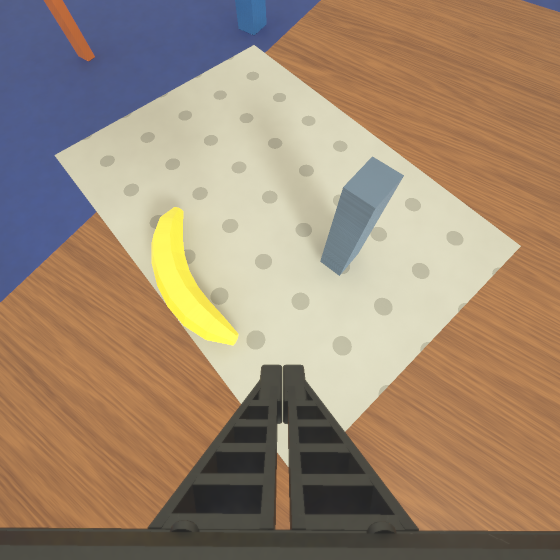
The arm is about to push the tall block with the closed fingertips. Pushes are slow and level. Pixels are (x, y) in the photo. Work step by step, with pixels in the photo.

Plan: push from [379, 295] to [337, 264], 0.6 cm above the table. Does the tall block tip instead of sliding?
Center of mass: [352, 228]
The push is 0.6 cm up, and the edge of the base is 1.3 cm past the center of mass.
Tipping takes table friction over about 2.2, and most tables have less.
Answer: No.
